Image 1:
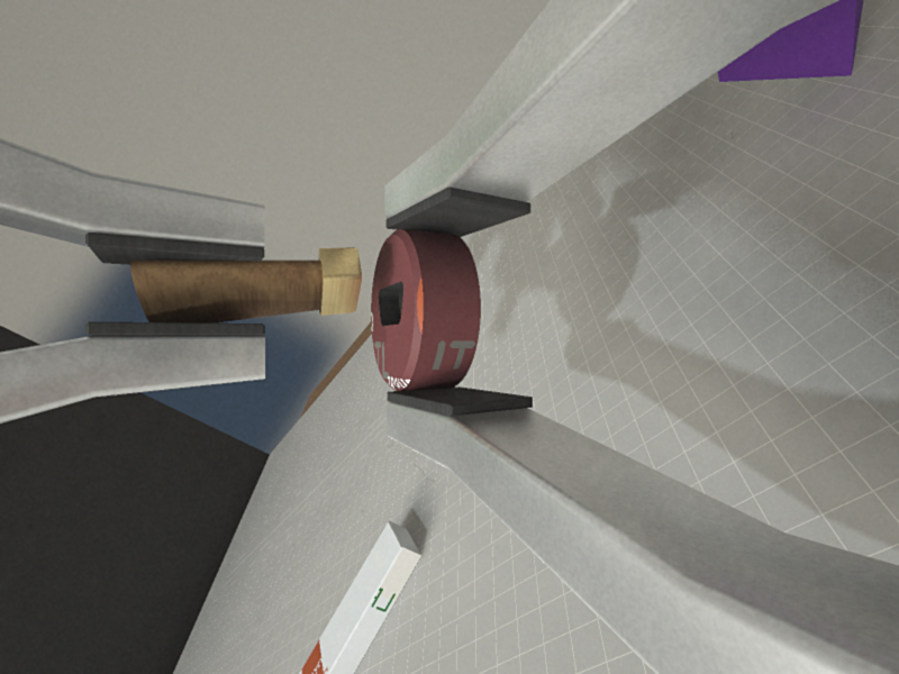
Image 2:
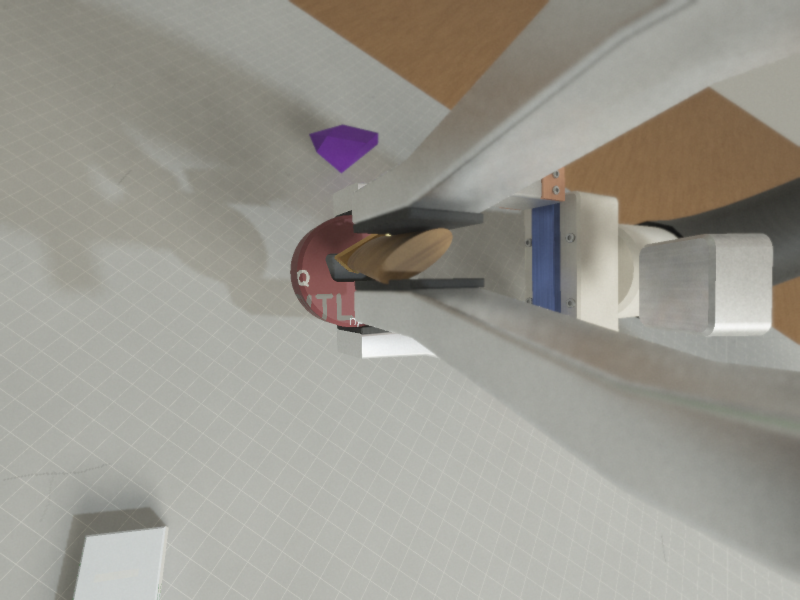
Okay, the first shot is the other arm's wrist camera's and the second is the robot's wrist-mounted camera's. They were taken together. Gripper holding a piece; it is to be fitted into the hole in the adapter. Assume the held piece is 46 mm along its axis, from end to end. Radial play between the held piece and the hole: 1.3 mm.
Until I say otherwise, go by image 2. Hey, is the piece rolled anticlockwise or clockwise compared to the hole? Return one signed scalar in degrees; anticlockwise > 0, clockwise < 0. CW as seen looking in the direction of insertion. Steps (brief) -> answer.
Across its tip, its midline runs from (357,242) to (367,260)
Matched to the hole, that would run from (362,241) to (362,262)
So it's rolled about 31° anticlockwise
Answer: 31

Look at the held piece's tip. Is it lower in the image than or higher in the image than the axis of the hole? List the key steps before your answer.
Tip at (362,251), hole at (355,267)
Gap along the axis ≈ 8.8 mm
Pushed straight in, it lands at (355,253)
Its miss has a component of 14.1 px toward the top of the picture
Scale that way ≈ 2.69 px/mm
Offset = 14.1 / 2.69 = 5.2 mm
Answer: Higher

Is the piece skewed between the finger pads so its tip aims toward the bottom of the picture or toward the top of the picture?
Up

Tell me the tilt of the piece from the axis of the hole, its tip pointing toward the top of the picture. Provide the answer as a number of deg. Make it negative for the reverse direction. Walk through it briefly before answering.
Tip at (362,251)
30 mm back along its center line: (393,254)
If it were straight, that would be at (396,243)
The difference has a component of 9.8 px toward the bottom of the picture
At about 3.48 px/mm, that's 9.8 / 3.48 = 2.8 mm
Its tail end leans asin(2.8 / 30) = 5° that way, so its tip points toward the top of the picture
Answer: 5

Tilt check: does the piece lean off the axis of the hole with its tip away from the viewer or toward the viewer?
Away

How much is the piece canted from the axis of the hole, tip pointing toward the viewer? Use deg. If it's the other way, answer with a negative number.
-3
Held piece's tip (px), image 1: (356,284)
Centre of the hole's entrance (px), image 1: (390,305)
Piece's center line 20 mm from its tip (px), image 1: (272,289)
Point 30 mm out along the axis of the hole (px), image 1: (267,302)
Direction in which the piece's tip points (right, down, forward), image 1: [0.92, -0.11, 0.37]
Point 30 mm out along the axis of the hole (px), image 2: (386,263)
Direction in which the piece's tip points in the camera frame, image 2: [-0.37, -0.13, 0.92]
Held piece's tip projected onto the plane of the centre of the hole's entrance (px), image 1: (389,285)

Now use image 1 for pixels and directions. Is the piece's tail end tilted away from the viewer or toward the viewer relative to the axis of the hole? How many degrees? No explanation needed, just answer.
Away, 1 degree
